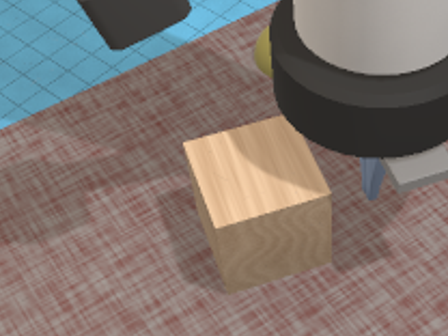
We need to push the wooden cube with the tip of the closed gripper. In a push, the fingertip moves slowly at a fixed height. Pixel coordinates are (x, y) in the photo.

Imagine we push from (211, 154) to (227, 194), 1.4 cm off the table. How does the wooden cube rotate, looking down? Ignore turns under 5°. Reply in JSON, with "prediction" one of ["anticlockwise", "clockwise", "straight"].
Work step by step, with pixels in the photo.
In the photo, it goes mostly down.
The center of mass is at (259, 204). Projected to the push's height, it's at (261, 218).
The push's line passes left of the center of mass.
Pushing down, left of the center of mass, turns it counterclockwise.
Answer: {"prediction": "anticlockwise"}
